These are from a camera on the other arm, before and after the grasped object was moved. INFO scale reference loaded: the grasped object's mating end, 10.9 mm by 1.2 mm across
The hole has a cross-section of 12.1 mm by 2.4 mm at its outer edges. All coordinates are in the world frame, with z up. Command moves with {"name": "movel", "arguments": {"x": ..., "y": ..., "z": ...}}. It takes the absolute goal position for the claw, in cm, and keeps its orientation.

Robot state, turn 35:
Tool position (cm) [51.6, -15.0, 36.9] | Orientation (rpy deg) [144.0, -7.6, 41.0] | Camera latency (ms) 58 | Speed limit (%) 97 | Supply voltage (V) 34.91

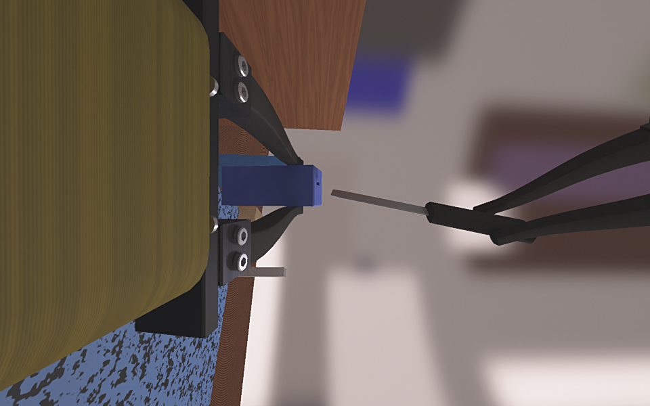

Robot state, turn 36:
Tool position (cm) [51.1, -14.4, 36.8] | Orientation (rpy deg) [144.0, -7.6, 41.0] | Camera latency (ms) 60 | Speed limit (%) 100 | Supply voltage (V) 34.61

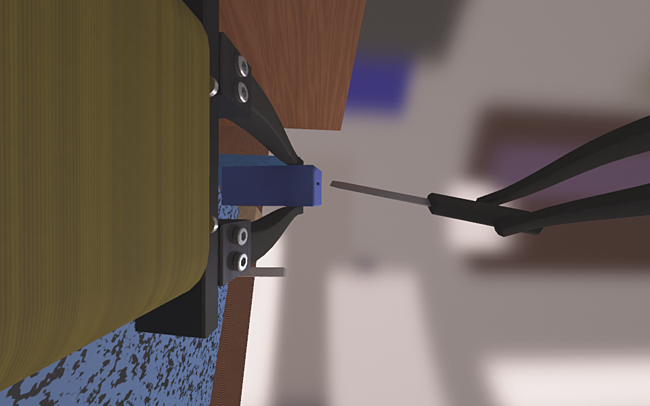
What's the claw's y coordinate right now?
-14.4 cm
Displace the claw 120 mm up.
{"name": "movel", "arguments": {"x": 51.1, "y": -14.4, "z": 48.8}}
